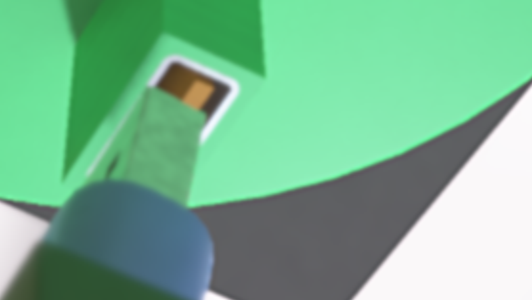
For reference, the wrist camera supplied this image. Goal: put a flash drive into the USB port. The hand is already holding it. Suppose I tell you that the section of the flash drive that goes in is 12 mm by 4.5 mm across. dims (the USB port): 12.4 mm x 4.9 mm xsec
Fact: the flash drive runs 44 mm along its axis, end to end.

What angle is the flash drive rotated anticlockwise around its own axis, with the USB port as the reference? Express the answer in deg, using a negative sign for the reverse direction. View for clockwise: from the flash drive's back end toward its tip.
1.1
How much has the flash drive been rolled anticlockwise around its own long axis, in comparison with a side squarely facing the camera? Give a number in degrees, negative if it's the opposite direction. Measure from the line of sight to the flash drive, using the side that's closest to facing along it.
-15.5
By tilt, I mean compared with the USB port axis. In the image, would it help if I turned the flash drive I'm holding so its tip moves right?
No
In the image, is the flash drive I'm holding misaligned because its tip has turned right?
Yes
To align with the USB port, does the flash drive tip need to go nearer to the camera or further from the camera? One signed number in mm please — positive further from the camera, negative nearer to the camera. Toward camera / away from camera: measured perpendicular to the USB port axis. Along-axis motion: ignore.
0.9
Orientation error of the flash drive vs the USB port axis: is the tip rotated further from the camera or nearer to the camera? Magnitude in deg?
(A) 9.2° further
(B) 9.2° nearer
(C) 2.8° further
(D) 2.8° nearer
C
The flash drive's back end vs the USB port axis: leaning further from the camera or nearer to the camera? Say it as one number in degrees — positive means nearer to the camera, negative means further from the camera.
2.8
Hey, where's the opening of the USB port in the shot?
(161, 133)
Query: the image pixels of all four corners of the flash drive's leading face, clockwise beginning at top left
(148, 81), (208, 113), (127, 230), (71, 200)
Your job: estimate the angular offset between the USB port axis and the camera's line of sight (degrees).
39.1°
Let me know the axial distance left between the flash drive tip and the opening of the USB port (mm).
3.8 mm
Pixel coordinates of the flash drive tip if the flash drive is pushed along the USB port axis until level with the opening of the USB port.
(139, 122)
